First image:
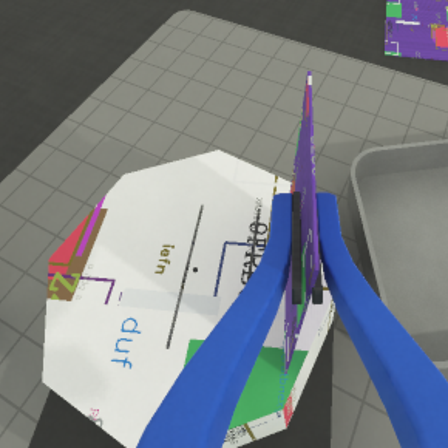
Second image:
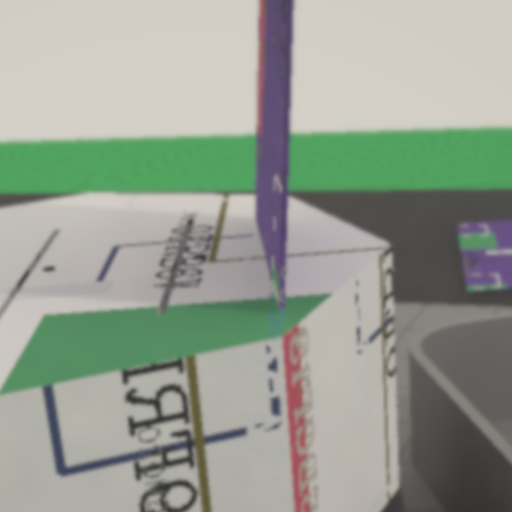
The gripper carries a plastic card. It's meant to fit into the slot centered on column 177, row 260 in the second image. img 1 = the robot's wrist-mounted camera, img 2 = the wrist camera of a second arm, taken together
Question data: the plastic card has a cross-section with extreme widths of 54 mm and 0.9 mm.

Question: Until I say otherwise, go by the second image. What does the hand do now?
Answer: Swing the plastic card's top 6° left, pivoting on its bottom. Roll it 5° clockwise, as seen from its top. Shift the plastic card 14.0 mm left and 5.1 mm away from the camera. Then slide it straight in.

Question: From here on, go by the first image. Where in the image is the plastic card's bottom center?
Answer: x=286, y=288

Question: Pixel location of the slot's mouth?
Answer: x=249, y=274

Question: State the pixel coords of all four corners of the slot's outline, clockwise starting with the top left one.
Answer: x=257, y=211, x=260, y=211, x=239, y=352, x=235, y=352

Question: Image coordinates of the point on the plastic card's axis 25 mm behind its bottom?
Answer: x=291, y=260

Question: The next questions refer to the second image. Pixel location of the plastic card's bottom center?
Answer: x=267, y=257

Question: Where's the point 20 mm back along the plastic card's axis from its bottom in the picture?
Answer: x=271, y=122

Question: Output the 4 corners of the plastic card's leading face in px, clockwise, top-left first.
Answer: x=255, y=218, x=260, y=218, x=284, y=307, x=277, y=307

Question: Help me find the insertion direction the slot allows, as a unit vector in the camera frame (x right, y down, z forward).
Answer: [0.10, 0.89, 0.44]

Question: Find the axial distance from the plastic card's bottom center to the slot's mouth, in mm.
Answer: 0.4

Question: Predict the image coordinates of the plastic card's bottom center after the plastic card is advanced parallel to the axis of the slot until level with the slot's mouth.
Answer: x=268, y=259

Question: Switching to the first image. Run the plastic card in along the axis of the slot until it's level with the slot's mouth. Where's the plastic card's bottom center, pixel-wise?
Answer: x=286, y=289

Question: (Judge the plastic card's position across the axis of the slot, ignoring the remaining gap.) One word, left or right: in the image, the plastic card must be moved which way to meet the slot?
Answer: left

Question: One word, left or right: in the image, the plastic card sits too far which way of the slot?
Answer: right
